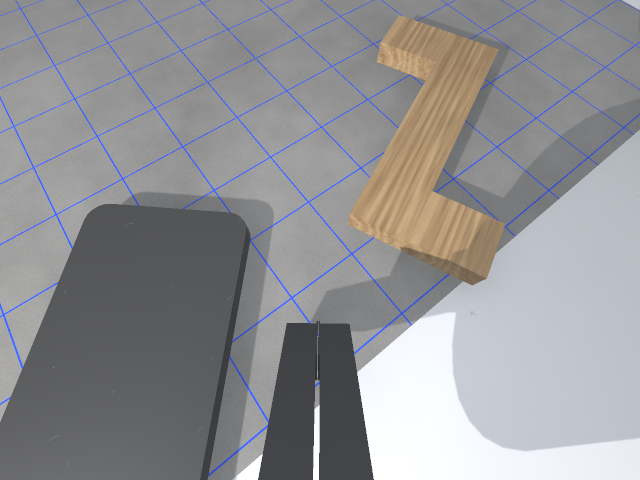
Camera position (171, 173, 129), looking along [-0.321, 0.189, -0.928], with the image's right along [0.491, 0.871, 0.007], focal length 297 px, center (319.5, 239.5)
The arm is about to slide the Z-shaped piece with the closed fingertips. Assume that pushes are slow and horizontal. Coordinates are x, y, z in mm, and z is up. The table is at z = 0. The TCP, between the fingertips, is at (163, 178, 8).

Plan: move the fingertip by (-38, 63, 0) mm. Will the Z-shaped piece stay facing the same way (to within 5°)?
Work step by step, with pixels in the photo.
The push goes from (318, 332) to (395, 190).
In the photo, it goes mostly up.
The center of mass is at (430, 128).
The push's line passes through the center of mass.
Pushing up, through the center of mass, slides it with almost no turn.
Answer: Yes.
